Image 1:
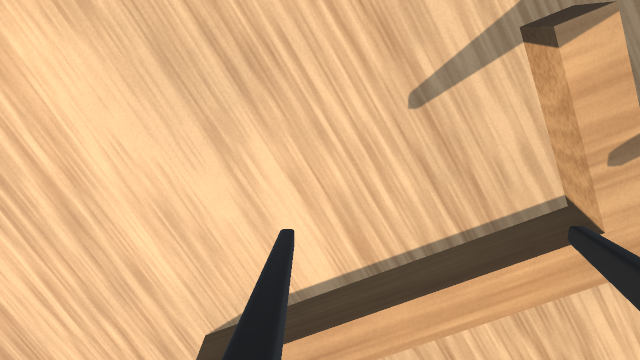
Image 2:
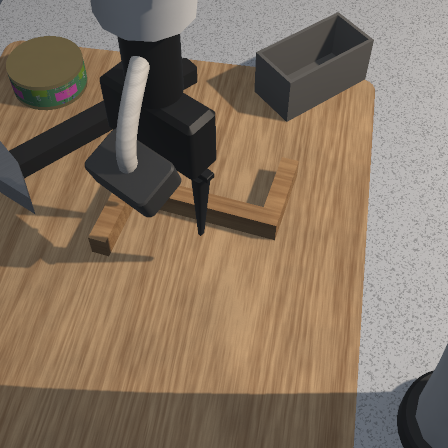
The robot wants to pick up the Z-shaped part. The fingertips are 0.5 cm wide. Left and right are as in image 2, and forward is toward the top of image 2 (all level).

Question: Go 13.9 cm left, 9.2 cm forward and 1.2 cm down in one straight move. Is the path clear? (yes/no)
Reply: yes
